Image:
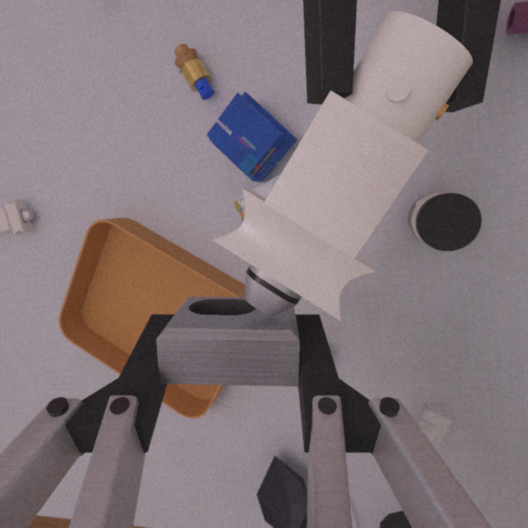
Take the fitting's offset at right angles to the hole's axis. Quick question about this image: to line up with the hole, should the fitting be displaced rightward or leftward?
It should be displaced leftward.
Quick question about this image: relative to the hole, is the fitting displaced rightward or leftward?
It's displaced rightward.
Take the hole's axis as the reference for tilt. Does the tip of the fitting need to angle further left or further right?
Further right
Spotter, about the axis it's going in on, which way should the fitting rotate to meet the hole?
Counterclockwise
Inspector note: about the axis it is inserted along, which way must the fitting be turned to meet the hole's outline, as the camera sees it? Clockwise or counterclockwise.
counterclockwise
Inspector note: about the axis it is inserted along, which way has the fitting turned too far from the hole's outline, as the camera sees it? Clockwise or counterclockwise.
clockwise
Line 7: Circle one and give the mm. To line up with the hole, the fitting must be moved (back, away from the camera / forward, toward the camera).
Back, away from the camera, 9.6 mm
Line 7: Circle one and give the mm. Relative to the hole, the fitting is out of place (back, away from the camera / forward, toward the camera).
Forward, toward the camera, 9.6 mm
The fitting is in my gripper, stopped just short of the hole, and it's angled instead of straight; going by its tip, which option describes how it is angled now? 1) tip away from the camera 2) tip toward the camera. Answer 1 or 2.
1
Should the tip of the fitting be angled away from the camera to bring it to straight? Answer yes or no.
no
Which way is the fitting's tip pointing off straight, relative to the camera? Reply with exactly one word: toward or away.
away
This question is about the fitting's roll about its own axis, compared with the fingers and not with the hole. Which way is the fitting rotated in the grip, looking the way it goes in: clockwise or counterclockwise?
clockwise
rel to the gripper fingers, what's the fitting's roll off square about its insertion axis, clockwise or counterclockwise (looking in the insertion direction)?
clockwise
